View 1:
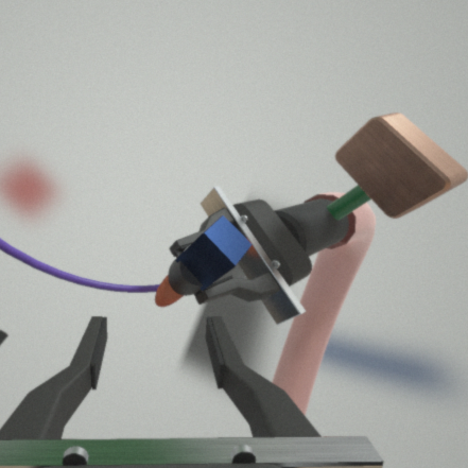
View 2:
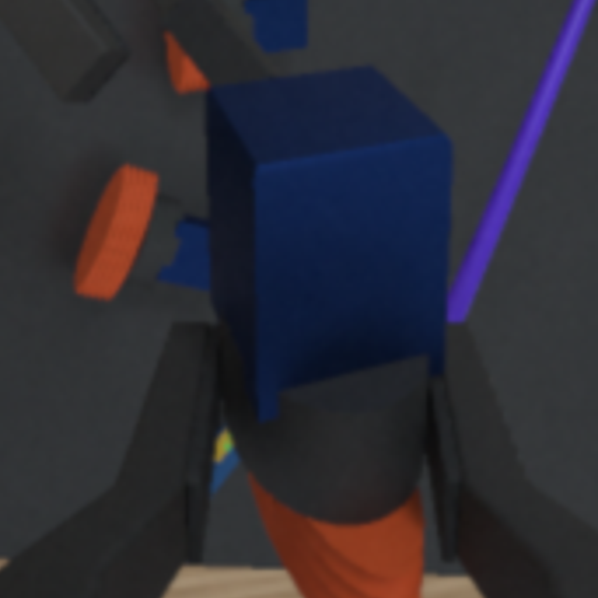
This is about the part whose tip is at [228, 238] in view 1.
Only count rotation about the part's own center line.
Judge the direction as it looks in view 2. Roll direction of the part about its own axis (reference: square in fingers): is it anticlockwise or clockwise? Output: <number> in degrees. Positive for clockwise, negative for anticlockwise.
-19

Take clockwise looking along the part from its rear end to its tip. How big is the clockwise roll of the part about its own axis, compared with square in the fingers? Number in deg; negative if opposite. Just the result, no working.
19
